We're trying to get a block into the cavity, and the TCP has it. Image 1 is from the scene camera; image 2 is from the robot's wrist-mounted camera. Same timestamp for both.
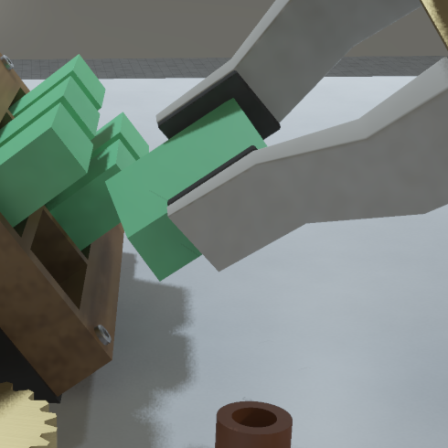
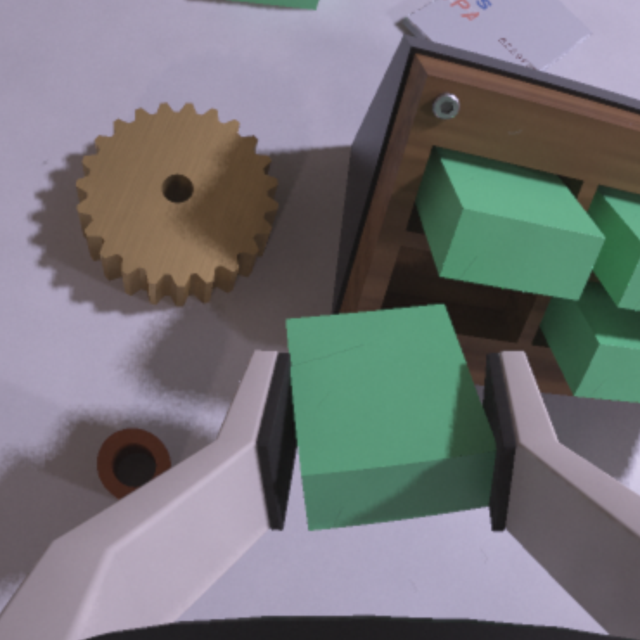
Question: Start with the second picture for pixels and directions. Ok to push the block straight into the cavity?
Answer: Not yet. Swing the block's rear end 2.2° left and 5.0° closer to the camera, pivoting on its leading end. Turn it 15.9° clockwise, as seen from its rear end. Shift the block 22.5 mm right and 13.3 mm farther from the camera. Then guide it straight in.
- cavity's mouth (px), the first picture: [60, 257]
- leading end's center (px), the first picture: [131, 230]
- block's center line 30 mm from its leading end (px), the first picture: [234, 163]
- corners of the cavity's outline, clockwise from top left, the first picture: [43, 208], [87, 264], [79, 310], [30, 249]
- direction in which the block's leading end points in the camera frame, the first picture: [-0.82, 0.53, 0.20]
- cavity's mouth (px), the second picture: [462, 297]
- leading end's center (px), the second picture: [366, 341]
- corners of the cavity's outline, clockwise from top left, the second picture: [400, 245], [546, 273], [517, 343], [376, 321]
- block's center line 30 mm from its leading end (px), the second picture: [391, 454]
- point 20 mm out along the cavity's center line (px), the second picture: [480, 347]
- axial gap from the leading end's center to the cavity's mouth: 25.8 mm
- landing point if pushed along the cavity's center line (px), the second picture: [357, 275]
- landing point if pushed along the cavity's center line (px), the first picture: [50, 287]
